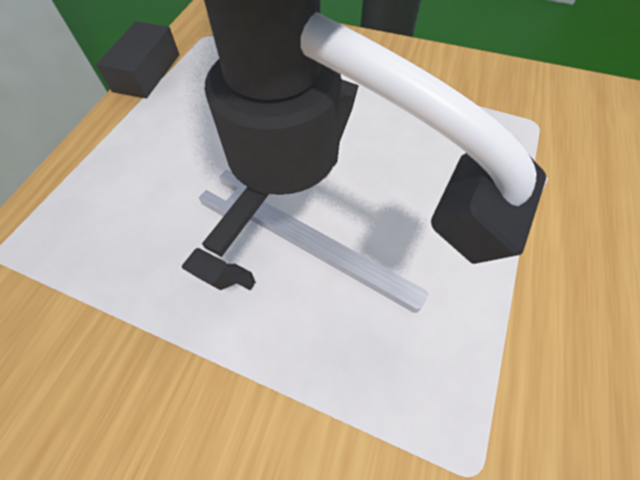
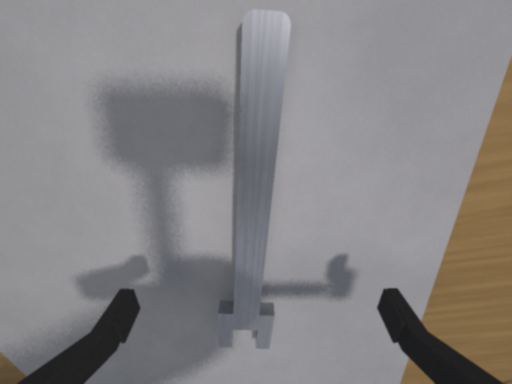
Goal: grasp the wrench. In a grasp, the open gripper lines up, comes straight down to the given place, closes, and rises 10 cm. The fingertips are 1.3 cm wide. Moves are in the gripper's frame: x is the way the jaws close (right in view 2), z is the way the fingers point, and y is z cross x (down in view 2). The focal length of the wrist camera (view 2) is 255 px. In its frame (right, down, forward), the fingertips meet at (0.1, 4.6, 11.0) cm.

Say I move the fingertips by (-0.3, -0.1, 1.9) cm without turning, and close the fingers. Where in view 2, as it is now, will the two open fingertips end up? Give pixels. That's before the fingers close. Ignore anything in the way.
(146, 263) and (357, 263)

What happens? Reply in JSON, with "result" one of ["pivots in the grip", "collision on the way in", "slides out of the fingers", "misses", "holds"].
{"result": "misses"}

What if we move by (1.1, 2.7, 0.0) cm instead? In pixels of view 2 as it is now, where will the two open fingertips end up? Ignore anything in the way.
(174, 334) and (390, 334)
